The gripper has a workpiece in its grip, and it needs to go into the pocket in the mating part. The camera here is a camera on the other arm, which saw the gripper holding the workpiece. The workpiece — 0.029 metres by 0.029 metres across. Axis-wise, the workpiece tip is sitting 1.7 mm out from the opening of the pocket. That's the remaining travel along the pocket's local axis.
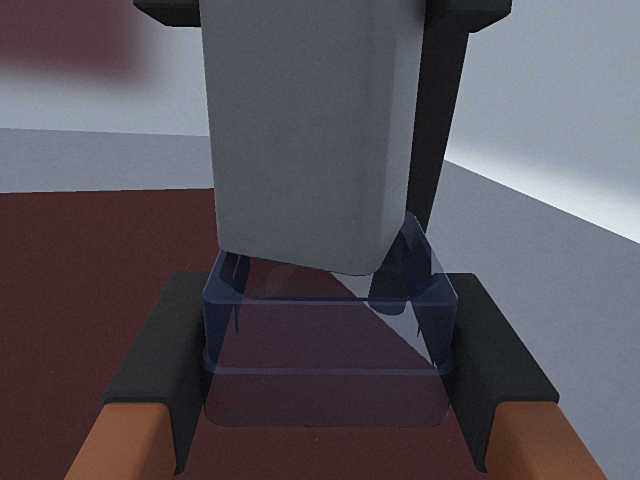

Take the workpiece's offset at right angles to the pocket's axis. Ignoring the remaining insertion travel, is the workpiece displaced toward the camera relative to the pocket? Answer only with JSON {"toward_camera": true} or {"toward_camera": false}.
{"toward_camera": false}
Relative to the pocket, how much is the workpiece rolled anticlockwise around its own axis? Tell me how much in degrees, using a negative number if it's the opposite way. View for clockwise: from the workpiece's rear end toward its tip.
-21
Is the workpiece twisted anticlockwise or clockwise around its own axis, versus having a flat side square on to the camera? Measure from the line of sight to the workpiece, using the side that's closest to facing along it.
Clockwise
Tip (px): (317, 231)
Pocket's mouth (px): (327, 245)
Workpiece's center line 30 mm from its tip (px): (320, 63)
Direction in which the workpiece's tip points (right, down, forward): [-0.02, 0.91, 0.42]
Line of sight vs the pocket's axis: 65°
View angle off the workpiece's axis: 66°
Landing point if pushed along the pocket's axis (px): (317, 240)
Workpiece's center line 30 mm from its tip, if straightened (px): (320, 63)
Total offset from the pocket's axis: 3 mm
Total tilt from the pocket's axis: 0°
